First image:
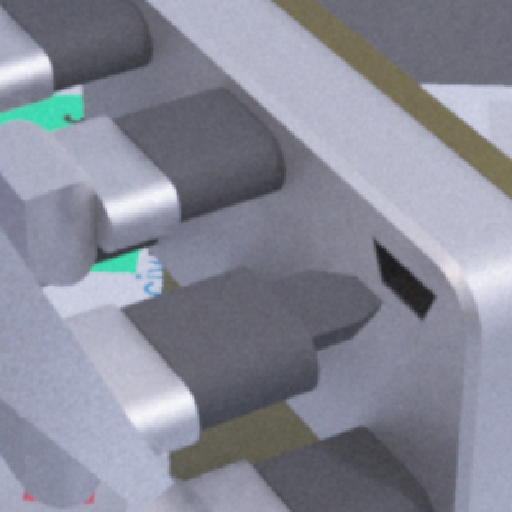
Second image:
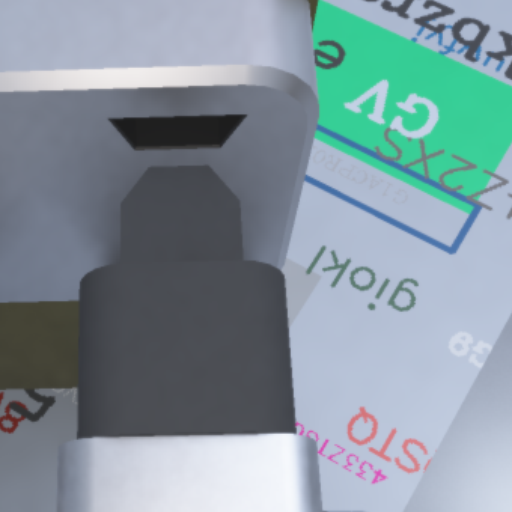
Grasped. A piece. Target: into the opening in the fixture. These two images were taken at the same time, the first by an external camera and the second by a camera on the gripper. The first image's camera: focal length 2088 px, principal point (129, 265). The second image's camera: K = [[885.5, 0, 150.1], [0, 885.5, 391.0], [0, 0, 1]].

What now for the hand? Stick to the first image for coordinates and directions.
It's lined up and straight, so push it straight in.
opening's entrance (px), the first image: (402, 283)
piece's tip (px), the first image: (369, 295)
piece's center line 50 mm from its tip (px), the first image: (96, 390)
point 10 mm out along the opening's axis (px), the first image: (351, 301)
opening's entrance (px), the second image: (177, 133)
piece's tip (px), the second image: (178, 171)
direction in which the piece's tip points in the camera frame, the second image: [-0.01, -0.94, 0.35]
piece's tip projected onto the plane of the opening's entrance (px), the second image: (177, 133)
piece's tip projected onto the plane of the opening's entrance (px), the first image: (402, 283)
